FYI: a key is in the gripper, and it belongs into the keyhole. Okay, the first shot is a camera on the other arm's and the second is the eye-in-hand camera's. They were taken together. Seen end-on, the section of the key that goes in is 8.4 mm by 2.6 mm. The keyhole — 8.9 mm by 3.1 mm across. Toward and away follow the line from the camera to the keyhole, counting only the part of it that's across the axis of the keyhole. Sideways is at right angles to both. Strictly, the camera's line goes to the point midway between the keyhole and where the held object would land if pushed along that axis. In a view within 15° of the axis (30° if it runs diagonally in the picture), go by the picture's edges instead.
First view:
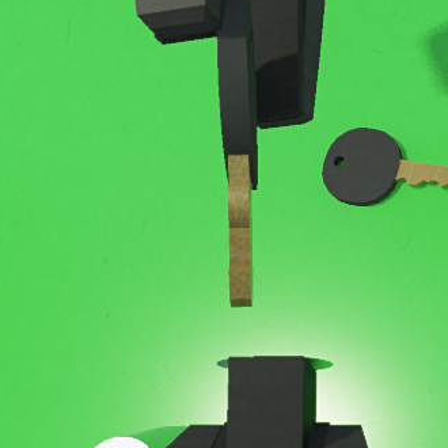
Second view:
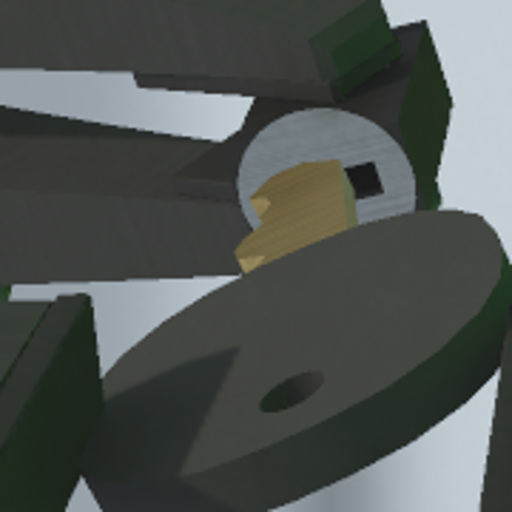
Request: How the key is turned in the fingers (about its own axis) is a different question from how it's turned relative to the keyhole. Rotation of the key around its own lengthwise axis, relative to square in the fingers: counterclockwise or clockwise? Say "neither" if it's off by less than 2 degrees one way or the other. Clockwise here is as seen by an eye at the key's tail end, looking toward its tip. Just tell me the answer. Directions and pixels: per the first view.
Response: counterclockwise

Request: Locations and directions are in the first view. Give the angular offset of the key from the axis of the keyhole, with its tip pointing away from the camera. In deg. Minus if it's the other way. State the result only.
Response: -13

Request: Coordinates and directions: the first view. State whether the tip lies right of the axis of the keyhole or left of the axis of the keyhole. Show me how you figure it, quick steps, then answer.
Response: Tip at (241, 303), keyhole at (275, 364)
Gap along the axis ≈ 8.0 mm
Pushed straight in, it lands at (239, 365)
Its miss has a component of 35.9 px left
Scale that way ≈ 8.15 px/mm
Offset = 35.9 / 8.15 = 4.4 mm
Answer: left

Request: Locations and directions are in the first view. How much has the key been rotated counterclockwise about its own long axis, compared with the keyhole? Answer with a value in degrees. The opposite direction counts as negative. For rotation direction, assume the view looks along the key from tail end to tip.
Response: 7
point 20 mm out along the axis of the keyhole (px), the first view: (278, 211)
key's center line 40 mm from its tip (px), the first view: (238, 48)
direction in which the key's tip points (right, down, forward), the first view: [0.09, 0.92, -0.38]
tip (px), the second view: (293, 184)
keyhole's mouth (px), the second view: (327, 189)
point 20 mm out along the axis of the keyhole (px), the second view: (285, 311)
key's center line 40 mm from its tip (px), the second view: (305, 405)
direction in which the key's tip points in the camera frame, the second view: [-0.22, -0.26, 0.94]
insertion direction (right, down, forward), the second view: [-0.03, -0.38, 0.93]
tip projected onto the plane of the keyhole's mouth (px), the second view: (310, 141)

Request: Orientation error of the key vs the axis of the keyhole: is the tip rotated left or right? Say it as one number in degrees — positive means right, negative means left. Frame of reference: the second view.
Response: -7

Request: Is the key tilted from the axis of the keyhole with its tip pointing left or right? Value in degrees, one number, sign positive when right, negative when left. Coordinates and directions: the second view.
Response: -7

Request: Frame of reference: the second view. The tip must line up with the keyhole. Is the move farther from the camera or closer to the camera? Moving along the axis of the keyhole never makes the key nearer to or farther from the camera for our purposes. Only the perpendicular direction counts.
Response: farther
